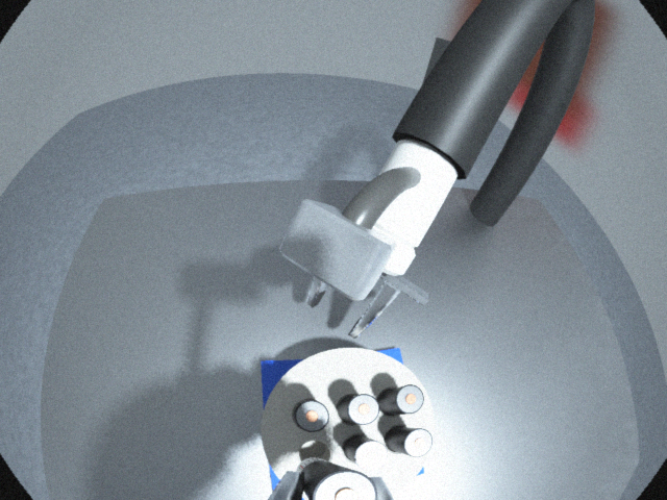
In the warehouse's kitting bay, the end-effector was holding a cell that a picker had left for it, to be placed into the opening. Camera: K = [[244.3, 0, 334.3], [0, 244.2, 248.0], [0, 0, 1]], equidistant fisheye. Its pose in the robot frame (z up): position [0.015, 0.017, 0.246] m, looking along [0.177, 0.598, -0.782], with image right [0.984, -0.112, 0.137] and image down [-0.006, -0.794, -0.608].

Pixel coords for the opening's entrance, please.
(315, 454)

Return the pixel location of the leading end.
(314, 473)

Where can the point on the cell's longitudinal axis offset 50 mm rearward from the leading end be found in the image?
(332, 488)

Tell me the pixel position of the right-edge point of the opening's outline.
(330, 455)

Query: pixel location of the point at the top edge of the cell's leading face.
(313, 457)

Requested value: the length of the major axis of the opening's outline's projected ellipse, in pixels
32 px

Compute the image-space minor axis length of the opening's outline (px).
27 px

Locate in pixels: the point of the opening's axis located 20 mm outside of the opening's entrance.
(316, 460)

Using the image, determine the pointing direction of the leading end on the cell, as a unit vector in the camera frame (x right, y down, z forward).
[-0.21, 0.70, 0.68]

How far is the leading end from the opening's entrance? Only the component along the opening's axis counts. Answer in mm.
Unclear from nearly end-on: roughly 32 to 53 mm. A look from the side would settle it.

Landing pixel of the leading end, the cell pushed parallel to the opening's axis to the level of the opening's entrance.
(310, 460)

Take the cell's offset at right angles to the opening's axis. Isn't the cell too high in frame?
No

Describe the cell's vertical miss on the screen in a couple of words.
Too far down

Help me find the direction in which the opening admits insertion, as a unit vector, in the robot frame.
[0.00, 0.00, -1.00]

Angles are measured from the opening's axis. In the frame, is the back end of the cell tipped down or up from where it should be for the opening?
up

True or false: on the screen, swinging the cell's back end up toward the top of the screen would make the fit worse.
True

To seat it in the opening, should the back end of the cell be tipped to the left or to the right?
left

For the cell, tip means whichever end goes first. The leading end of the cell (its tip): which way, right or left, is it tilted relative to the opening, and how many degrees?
Left, 5°

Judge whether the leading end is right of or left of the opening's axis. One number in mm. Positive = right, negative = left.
-3.0

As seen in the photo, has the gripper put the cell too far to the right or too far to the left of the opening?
It has put it too far to the left.

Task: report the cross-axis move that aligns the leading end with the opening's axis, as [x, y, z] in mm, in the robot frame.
[3.5, 4.4, 0.0]

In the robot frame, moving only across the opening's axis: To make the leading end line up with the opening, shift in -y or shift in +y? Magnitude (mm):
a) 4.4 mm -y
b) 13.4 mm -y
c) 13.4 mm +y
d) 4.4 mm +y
d
